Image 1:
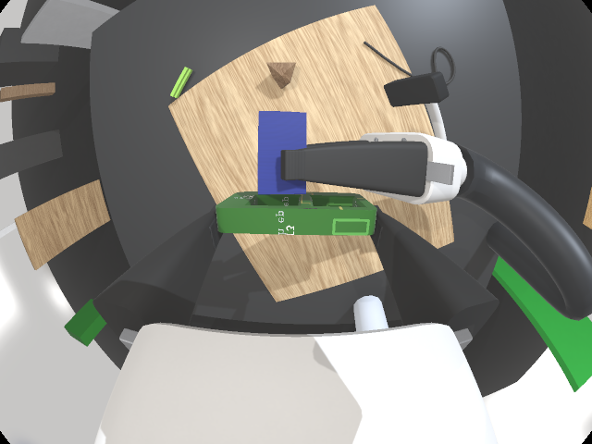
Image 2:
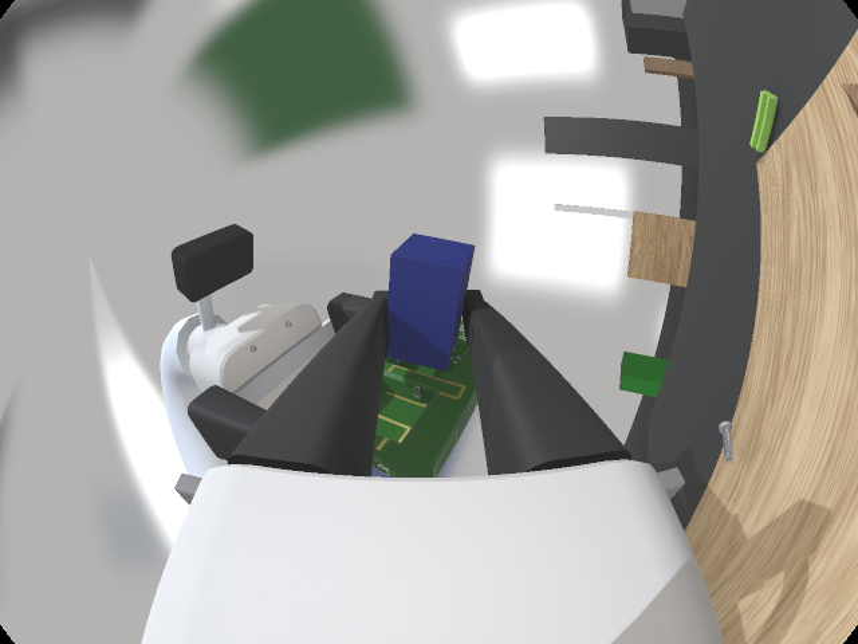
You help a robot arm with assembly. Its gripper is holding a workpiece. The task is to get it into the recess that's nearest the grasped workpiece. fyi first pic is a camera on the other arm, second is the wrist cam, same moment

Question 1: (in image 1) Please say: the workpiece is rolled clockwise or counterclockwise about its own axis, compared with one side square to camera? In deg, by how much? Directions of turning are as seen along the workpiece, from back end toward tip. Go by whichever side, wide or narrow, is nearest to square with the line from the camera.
6° counterclockwise
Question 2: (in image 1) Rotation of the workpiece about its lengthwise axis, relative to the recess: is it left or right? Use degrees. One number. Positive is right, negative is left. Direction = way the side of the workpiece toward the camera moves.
12
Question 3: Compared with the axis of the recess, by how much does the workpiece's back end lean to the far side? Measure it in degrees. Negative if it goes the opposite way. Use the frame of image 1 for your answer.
7
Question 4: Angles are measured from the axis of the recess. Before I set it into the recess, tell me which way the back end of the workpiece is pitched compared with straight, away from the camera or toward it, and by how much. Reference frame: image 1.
Away from the camera by 7°
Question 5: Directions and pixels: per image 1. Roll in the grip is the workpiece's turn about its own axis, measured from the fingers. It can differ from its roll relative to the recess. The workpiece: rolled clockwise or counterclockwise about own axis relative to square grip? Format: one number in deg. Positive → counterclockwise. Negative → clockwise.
-16
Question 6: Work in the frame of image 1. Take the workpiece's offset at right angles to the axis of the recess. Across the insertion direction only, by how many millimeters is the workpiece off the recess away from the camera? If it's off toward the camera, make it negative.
-2 mm
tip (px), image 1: (279, 193)
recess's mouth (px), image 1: (275, 199)
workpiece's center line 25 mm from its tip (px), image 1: (280, 155)
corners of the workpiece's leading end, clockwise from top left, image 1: (257, 192), (297, 191), (306, 194), (257, 194)
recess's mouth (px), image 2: (429, 351)
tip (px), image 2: (424, 346)
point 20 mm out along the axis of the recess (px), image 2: (429, 317)
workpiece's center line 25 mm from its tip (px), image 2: (429, 303)
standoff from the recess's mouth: 5 mm
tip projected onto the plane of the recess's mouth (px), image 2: (424, 353)
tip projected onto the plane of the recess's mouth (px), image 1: (280, 200)
